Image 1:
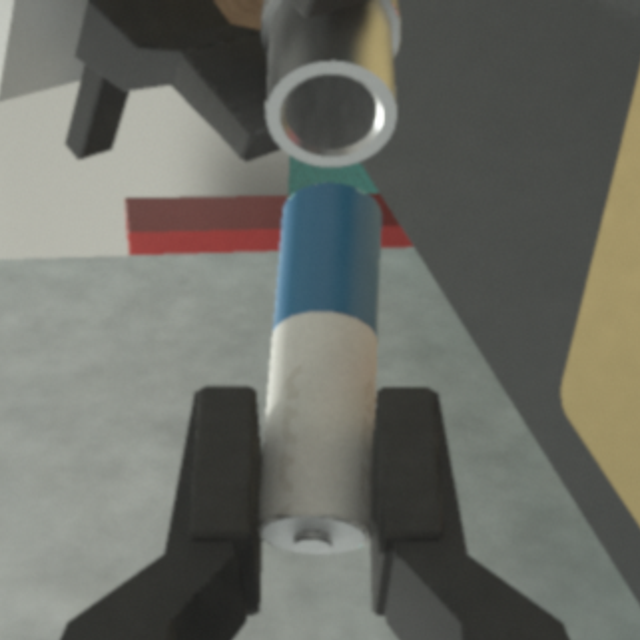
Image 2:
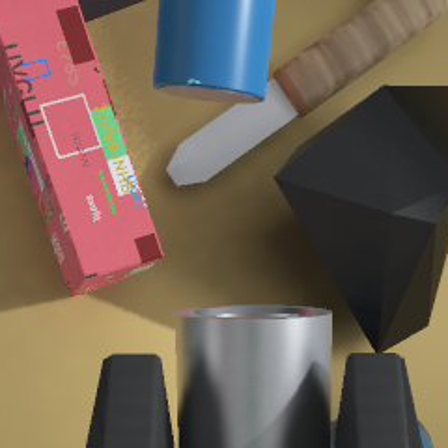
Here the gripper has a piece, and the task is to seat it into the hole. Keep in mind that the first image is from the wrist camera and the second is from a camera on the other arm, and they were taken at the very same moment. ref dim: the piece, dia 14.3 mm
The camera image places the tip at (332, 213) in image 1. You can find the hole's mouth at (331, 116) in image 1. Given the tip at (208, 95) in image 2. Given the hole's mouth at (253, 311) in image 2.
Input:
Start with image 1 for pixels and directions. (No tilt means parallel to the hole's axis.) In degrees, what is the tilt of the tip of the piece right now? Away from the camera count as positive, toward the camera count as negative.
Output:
-5.7°
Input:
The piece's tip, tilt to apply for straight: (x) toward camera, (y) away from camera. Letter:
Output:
y
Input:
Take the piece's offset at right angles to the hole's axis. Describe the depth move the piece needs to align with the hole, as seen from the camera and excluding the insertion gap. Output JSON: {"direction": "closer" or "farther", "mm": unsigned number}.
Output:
{"direction": "farther", "mm": 6.0}
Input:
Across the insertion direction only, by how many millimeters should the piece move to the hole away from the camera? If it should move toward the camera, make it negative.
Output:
+6.0 mm
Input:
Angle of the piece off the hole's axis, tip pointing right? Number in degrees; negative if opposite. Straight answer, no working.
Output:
+3.1
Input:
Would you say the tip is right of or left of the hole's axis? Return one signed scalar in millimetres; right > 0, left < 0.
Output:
+0.1
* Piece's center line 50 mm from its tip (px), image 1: (313, 536)
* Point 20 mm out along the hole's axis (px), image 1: (332, 206)
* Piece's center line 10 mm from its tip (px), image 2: (216, 10)
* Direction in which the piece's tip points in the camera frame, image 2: [-0.11, 0.97, 0.24]
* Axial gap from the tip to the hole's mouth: 27.4 mm
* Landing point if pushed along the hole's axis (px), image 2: (212, 313)
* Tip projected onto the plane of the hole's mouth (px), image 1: (331, 86)
